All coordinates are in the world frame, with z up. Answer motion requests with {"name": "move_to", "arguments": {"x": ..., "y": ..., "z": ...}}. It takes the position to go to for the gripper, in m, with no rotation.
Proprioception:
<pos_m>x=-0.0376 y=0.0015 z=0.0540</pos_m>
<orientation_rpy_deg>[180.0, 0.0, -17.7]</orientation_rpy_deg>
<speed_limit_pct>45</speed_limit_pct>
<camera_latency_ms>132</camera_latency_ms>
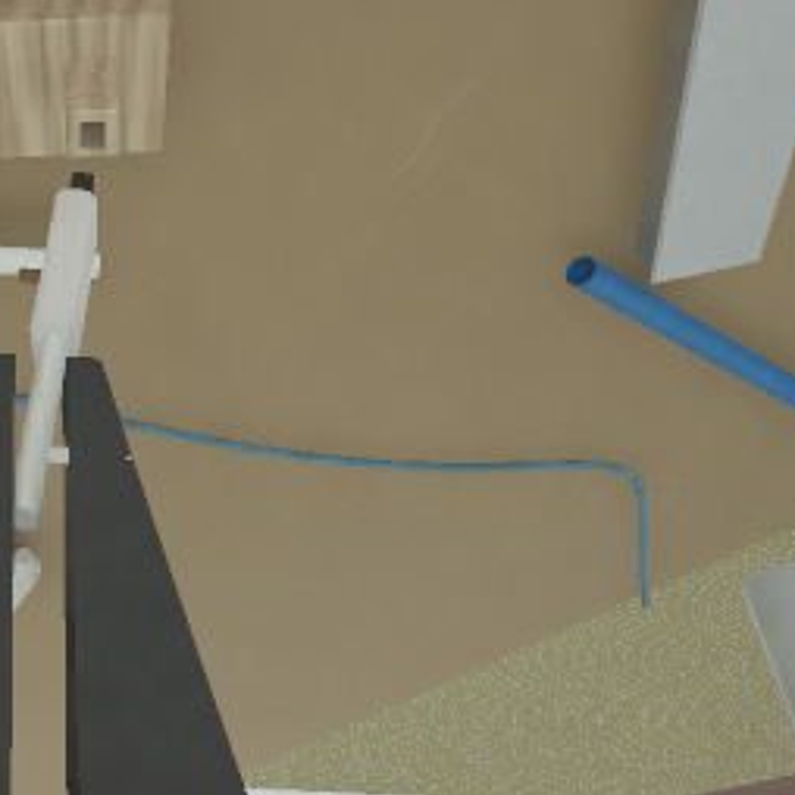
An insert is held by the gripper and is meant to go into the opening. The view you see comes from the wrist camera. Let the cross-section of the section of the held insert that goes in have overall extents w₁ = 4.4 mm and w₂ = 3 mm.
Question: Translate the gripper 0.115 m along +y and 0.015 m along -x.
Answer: {"name": "move_to", "arguments": {"x": -0.0526, "y": 0.1165, "z": 0.0540}}
